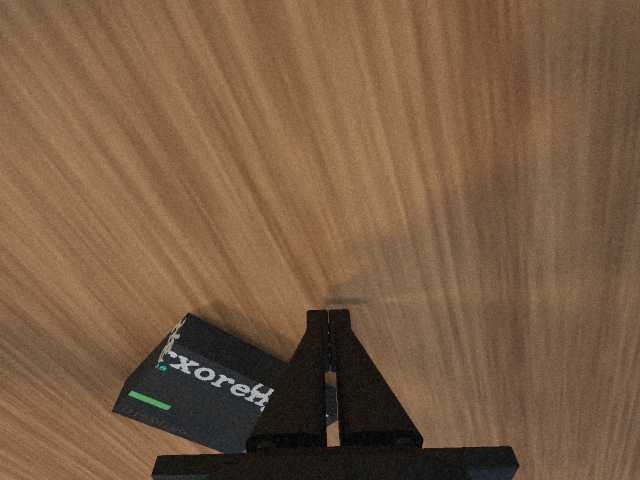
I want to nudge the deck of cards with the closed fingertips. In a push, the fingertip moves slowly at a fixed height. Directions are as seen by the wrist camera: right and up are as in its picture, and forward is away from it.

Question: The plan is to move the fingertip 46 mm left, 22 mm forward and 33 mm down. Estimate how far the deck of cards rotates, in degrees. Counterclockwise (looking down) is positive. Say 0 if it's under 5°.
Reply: 21

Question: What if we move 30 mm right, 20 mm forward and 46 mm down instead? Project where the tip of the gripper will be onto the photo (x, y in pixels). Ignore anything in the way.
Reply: (393, 409)

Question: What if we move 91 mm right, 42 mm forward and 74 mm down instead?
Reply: (504, 446)
